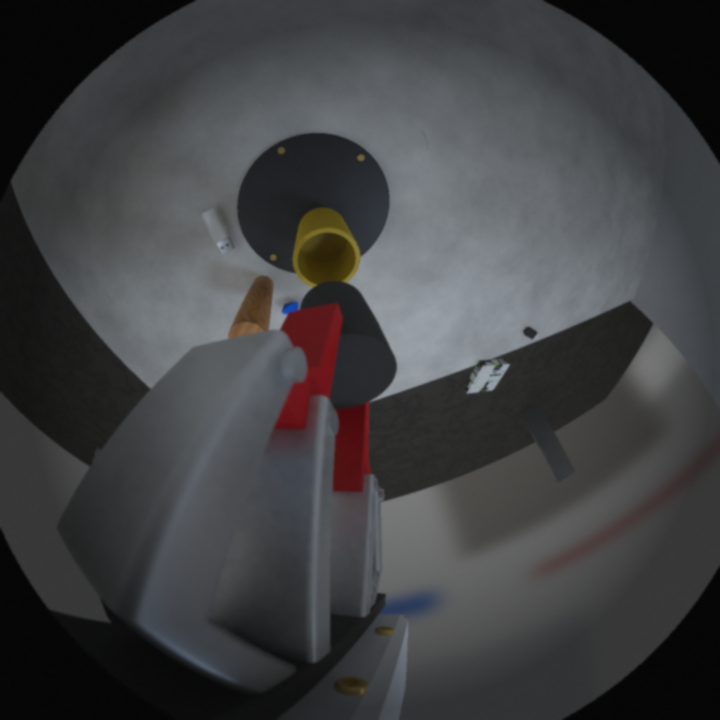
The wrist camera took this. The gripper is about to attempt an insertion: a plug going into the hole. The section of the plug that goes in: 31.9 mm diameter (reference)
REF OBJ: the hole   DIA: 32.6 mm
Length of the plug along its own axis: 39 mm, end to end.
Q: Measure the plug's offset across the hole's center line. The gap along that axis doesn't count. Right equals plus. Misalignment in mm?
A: -1 mm

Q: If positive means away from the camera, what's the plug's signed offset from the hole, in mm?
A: +6 mm

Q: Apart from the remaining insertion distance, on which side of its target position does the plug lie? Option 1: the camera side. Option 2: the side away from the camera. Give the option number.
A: 2
